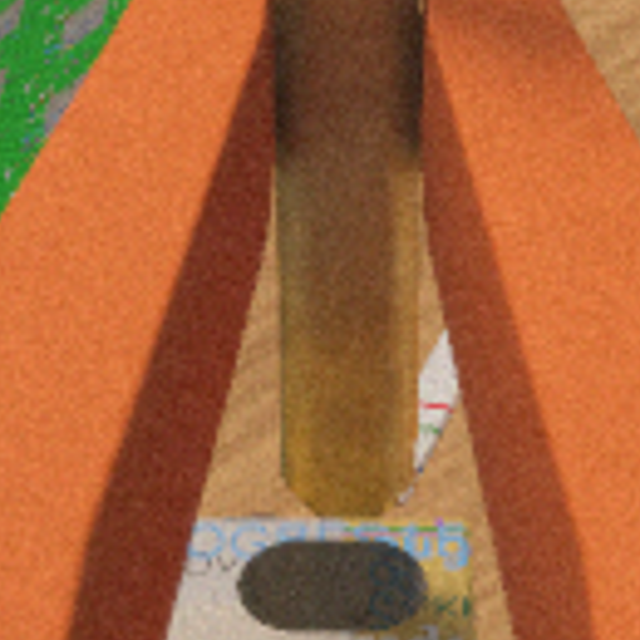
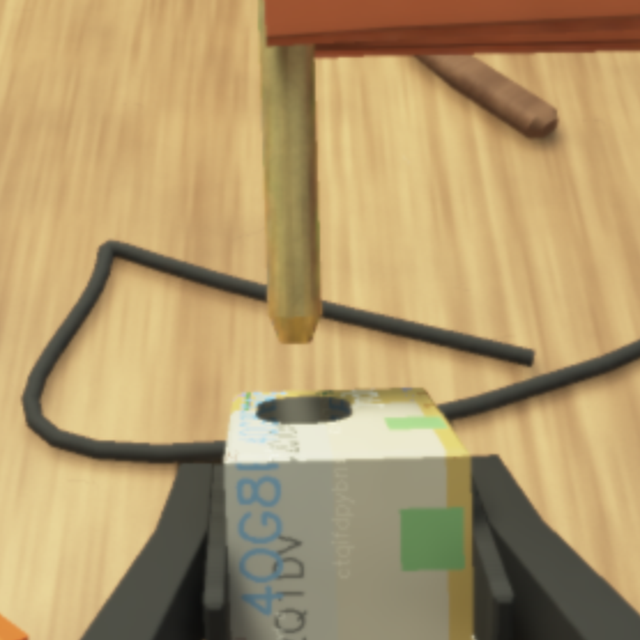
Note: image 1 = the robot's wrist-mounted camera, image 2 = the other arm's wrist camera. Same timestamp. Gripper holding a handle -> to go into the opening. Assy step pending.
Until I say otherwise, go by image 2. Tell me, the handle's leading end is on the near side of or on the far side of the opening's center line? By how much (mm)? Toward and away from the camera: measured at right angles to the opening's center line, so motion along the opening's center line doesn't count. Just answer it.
1.6 mm to the far side

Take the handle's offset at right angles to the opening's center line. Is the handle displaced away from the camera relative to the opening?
Yes

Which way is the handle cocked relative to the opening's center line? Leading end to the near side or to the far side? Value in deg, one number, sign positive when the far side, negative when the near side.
0
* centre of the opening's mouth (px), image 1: (332, 584)
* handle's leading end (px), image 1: (348, 504)
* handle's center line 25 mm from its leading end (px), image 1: (348, 290)
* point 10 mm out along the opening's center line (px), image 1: (331, 504)
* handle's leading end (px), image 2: (295, 340)
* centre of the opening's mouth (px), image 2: (303, 409)
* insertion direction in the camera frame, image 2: [0.04, 0.99, 0.12]
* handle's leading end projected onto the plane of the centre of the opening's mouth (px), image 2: (297, 407)
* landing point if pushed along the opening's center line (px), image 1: (349, 578)
